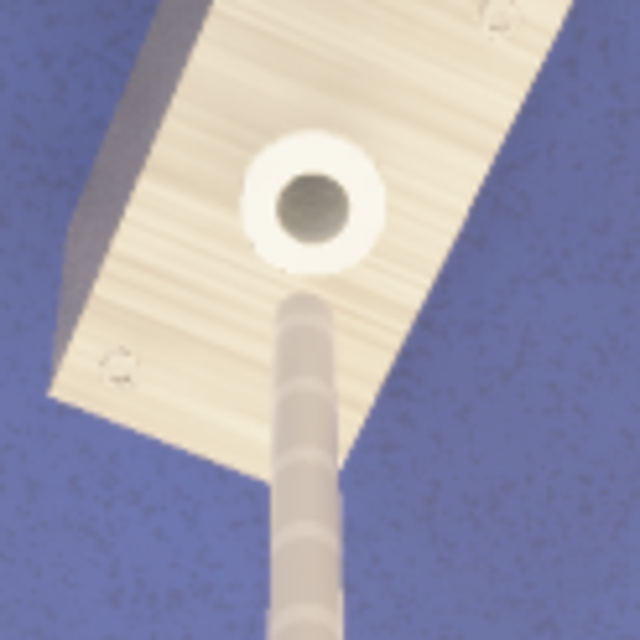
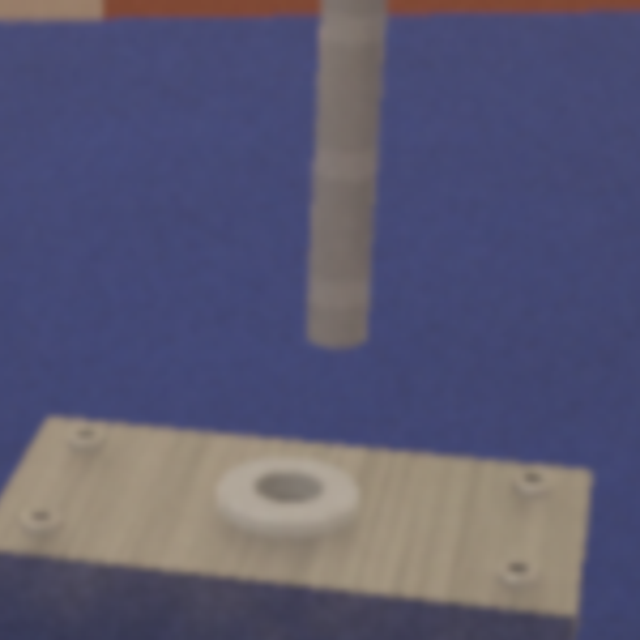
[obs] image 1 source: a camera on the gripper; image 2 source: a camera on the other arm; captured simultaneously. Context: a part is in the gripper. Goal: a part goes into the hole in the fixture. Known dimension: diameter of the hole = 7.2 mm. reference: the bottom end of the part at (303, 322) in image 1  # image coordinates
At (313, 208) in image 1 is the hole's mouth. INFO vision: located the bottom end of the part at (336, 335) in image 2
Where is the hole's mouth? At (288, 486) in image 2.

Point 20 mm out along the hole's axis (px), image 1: (316, 296)
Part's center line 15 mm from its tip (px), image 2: (344, 189)
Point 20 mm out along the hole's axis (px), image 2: (294, 301)
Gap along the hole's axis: 16.6 mm
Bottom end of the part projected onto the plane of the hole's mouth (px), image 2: (330, 488)
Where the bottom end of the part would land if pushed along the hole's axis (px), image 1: (301, 248)
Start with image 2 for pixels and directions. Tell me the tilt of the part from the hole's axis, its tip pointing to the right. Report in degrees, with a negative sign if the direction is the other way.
-0.7
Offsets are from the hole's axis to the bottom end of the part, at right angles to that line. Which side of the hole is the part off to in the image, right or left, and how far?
Right, 4.1 mm
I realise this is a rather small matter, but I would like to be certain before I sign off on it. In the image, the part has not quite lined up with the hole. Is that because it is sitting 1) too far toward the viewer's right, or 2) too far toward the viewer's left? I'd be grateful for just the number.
1
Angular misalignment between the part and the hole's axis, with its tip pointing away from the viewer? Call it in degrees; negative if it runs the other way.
+0.4
